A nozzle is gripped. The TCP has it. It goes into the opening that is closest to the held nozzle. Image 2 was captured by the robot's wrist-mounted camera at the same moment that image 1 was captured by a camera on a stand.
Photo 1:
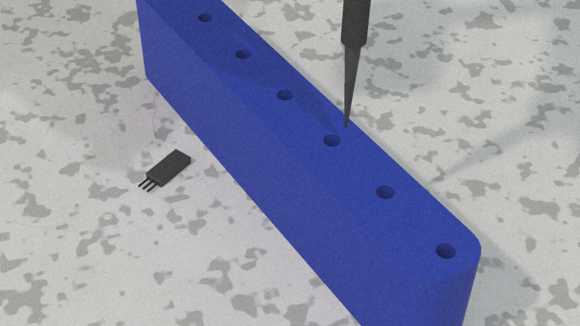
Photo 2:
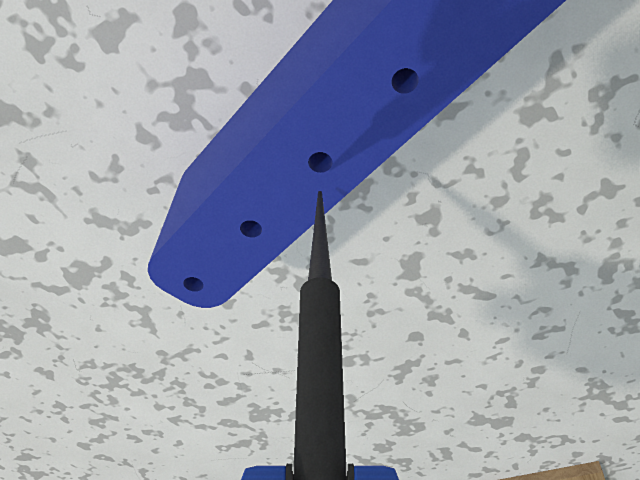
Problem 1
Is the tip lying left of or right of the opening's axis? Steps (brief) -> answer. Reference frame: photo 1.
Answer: Tip at (345,127), opening at (332,140)
Gap along the axis ≈ 7.4 mm
Pushed straight in, it lands at (344,142)
Its miss has a component of 12.6 px right
Scale that way ≈ 2.79 px/mm
Offset = 12.6 / 2.79 = 4.5 mm
Answer: Right
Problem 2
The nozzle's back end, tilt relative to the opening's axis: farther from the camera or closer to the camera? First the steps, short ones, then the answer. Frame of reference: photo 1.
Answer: If it were straight, the nozzle would be seen about 49° from end-on
It's seen about 51° from end-on
Its back end leans 51 - 49 = 2° farther from the camera, so its tip points closer to the camera
Answer: Farther
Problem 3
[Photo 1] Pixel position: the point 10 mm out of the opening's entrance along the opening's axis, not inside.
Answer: (333,119)
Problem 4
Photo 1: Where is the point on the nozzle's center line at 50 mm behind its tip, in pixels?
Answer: (356,4)
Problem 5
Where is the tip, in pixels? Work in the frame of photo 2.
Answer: (320,192)
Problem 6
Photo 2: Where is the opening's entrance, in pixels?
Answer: (320,162)
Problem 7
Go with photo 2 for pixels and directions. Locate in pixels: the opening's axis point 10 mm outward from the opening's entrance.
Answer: (319,183)
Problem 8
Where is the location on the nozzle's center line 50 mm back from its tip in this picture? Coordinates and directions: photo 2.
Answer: (320,341)
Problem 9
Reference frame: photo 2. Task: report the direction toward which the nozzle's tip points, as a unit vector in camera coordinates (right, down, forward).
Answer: [0.00, -0.64, 0.76]
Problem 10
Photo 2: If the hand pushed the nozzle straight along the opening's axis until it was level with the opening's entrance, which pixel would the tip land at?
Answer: (320,176)
